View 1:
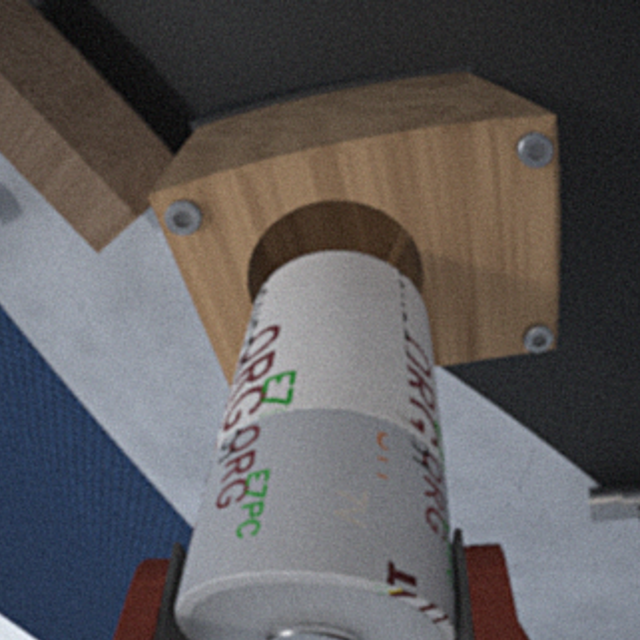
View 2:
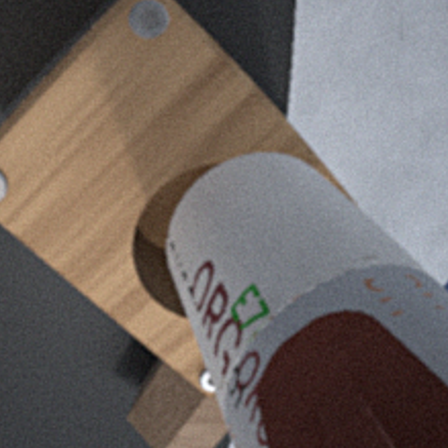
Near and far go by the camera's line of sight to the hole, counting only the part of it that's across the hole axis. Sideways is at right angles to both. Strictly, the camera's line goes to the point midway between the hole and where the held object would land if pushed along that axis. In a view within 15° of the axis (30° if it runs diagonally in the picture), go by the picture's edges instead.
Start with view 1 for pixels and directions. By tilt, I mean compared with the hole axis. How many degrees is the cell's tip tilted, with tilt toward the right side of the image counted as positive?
6°
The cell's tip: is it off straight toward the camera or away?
Toward, by 2°.
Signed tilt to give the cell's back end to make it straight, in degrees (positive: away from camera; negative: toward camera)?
-2°
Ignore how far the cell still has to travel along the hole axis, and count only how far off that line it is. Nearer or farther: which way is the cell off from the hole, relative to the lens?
Farther
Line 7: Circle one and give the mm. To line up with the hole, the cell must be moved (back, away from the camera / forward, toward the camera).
Forward, toward the camera, 7 mm
